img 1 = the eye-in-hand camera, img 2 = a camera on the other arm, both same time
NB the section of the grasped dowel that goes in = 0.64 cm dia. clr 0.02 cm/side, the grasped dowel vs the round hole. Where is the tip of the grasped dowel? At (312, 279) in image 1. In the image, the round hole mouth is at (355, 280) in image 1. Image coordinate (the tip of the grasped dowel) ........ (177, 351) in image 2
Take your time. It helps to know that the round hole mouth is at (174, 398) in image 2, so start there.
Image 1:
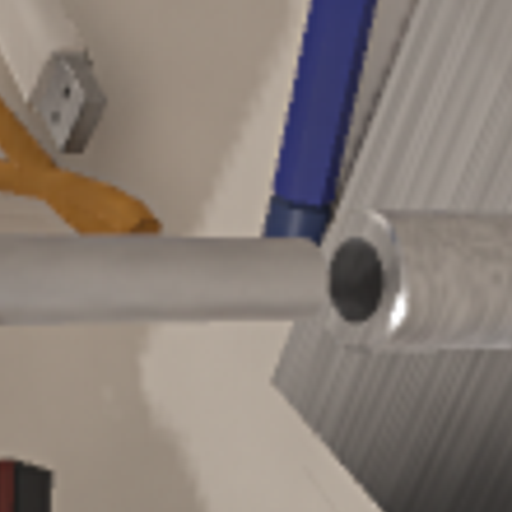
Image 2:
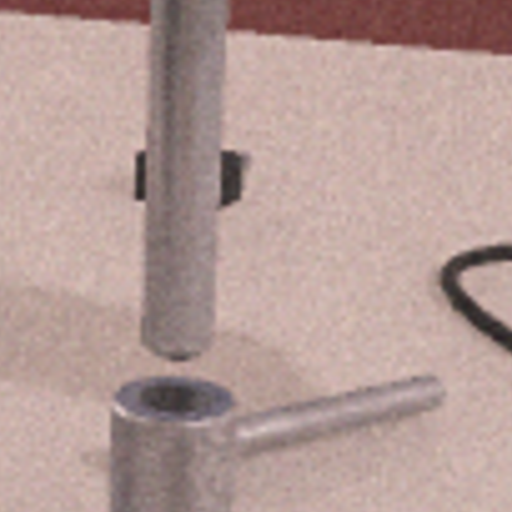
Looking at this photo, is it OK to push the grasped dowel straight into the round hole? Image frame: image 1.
Yes. It's lined up and straight, so push it straight in.
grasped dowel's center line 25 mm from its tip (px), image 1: (25, 279)
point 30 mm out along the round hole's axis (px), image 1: (16, 280)
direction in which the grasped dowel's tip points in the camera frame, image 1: [0.85, 0.00, 0.52]
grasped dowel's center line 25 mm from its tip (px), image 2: (186, 70)
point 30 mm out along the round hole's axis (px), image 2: (185, 63)
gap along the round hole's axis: 4.4 mm
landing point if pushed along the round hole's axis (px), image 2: (175, 397)
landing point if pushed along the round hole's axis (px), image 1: (356, 279)
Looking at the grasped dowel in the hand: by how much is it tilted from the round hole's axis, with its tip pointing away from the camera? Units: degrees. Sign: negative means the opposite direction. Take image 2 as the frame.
0
